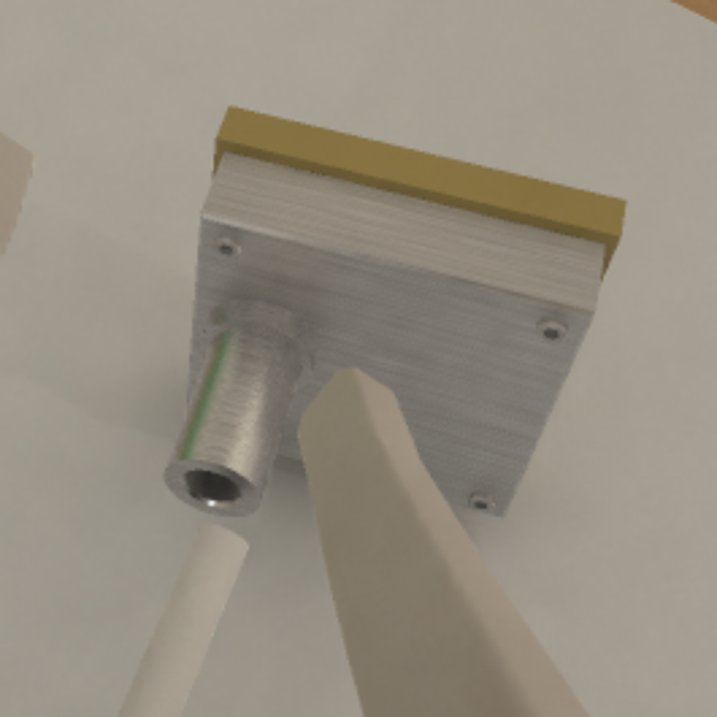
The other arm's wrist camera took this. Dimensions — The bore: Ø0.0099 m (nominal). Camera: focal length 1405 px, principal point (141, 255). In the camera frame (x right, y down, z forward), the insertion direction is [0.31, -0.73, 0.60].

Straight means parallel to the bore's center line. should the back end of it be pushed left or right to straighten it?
right
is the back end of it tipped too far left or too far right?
left
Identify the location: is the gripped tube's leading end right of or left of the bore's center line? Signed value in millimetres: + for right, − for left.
4
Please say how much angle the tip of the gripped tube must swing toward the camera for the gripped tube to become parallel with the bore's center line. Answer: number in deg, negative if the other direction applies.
-8.9
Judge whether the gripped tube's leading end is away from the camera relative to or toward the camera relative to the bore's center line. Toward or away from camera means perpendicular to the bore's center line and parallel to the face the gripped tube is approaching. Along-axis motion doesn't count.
away
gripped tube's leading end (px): (223, 537)
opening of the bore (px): (211, 489)
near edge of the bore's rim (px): (216, 475)
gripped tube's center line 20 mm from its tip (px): (177, 647)
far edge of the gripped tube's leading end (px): (221, 545)
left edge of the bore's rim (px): (184, 479)
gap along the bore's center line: 6 mm
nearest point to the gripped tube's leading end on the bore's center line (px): (201, 521)
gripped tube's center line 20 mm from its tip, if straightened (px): (189, 645)
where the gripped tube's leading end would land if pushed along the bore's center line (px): (234, 505)
